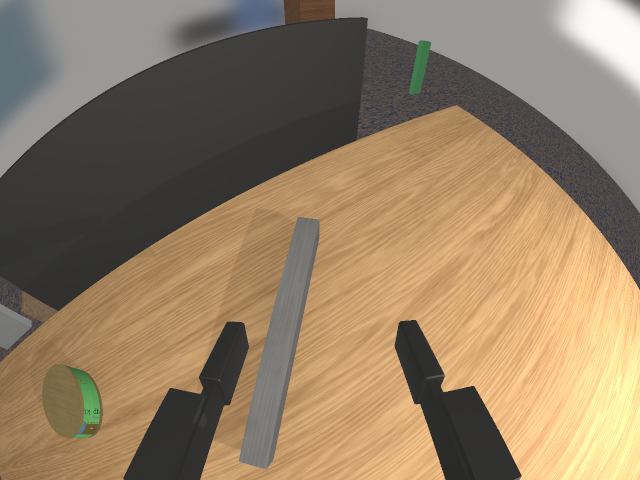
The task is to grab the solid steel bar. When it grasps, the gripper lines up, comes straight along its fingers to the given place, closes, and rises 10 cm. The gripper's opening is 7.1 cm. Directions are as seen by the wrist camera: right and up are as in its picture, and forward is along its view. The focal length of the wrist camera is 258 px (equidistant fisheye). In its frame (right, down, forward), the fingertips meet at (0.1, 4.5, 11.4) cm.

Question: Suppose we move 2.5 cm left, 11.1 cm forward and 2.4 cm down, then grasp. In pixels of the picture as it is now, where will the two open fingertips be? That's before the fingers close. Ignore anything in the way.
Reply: (254, 315) and (332, 316)

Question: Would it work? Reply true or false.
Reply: true

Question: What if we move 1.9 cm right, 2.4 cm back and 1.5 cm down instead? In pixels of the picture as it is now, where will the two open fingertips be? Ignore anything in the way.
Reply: (280, 391) and (449, 379)

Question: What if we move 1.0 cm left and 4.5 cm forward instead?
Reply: (250, 310) and (361, 310)

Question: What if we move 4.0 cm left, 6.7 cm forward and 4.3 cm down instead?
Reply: (225, 352) and (314, 356)

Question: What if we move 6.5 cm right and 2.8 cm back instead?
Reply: (400, 362) and (535, 335)

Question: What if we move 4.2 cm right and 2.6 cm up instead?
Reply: (336, 283) and (474, 277)

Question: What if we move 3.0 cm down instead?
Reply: (252, 387) and (391, 386)

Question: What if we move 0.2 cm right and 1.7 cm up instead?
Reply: (248, 302) and (402, 300)

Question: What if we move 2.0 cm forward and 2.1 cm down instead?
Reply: (259, 357) and (383, 356)
